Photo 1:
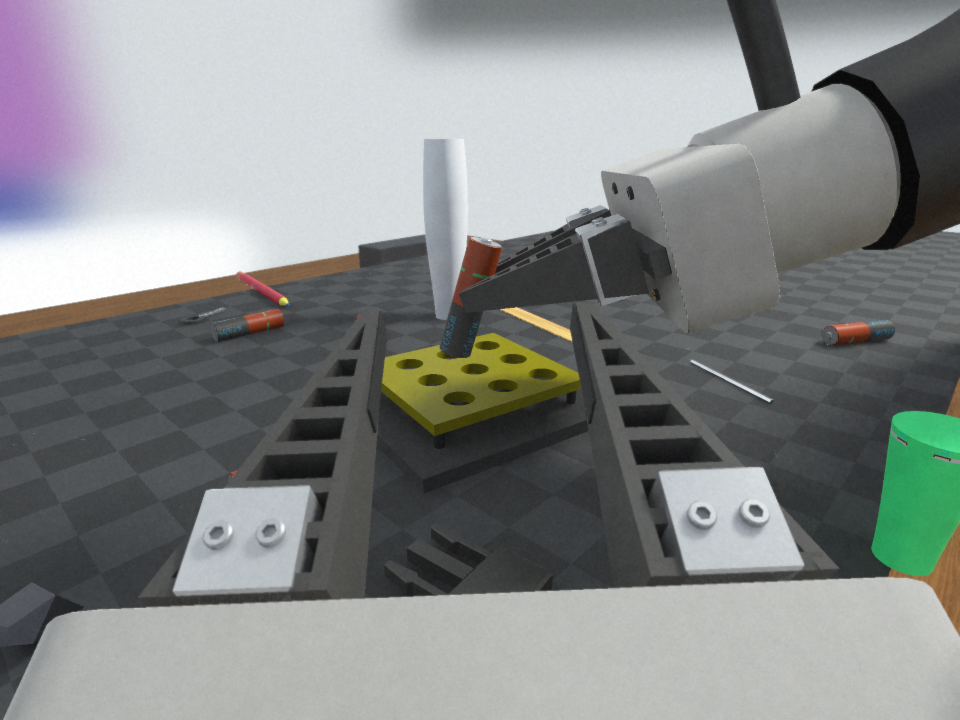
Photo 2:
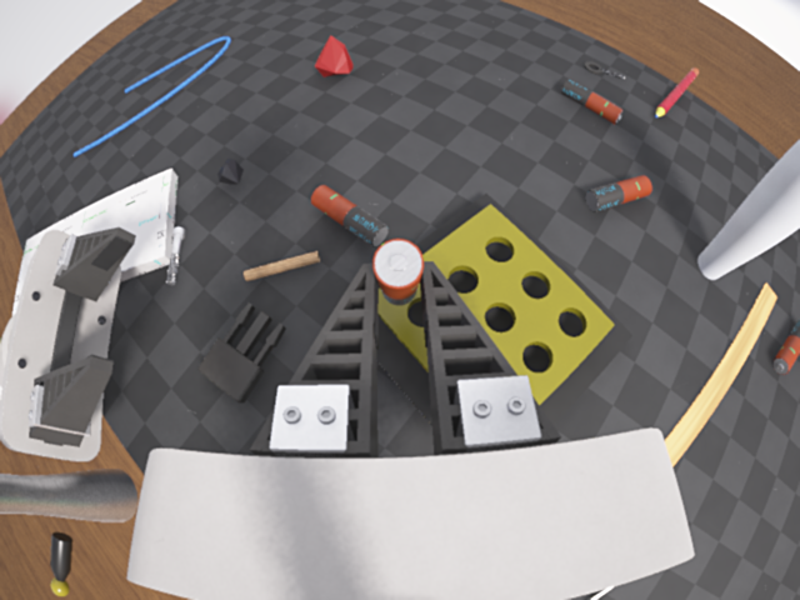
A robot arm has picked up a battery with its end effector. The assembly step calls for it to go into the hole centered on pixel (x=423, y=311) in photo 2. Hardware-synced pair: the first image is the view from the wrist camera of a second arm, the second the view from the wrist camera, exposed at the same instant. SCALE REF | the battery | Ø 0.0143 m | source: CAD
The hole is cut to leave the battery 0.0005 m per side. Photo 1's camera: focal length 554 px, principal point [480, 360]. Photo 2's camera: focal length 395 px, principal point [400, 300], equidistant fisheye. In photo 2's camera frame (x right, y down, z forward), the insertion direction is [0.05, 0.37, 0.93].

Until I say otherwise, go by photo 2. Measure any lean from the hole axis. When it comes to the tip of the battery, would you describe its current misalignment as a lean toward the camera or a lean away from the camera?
Away

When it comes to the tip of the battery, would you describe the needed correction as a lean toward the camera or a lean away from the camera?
Toward

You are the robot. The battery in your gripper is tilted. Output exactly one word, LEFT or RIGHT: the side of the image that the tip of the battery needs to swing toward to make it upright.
RIGHT

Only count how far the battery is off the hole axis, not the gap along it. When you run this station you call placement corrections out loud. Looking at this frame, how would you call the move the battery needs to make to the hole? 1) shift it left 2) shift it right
2

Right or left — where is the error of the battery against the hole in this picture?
Left

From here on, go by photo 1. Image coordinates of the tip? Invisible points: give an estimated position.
[454, 351]

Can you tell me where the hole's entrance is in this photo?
[459, 398]

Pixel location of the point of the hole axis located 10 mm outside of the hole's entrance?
[458, 379]

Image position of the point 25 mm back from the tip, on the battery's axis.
[469, 298]

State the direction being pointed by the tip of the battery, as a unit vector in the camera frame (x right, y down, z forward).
[-0.27, 0.90, 0.34]

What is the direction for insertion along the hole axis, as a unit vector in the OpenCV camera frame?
[0.00, 0.93, 0.37]

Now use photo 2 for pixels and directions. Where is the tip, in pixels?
[399, 288]

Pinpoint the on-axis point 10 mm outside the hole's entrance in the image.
[423, 304]

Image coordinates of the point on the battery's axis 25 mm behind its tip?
[398, 277]

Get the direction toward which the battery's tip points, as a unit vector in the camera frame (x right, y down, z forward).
[0.00, 0.11, 0.99]

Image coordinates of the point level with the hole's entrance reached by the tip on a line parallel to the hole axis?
[402, 311]

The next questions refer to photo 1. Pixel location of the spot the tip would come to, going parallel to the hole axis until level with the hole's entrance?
[455, 407]

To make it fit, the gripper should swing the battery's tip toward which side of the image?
Right

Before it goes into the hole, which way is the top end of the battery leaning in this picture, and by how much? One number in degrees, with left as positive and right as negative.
-16°
